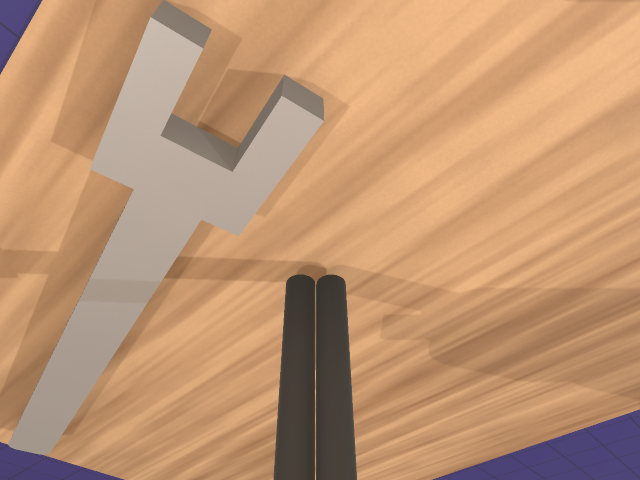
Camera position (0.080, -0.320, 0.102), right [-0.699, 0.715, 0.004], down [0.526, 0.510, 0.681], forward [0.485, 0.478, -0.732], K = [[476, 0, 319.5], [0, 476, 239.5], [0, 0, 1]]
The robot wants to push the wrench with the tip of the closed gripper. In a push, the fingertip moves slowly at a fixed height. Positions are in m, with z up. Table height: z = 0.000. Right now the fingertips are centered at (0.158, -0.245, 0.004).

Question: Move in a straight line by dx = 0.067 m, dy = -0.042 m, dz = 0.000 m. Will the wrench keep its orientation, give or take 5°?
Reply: Yes

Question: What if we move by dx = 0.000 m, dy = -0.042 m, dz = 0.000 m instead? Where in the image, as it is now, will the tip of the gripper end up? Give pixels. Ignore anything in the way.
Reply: (200, 207)

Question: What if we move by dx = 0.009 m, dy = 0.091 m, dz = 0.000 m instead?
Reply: (461, 398)
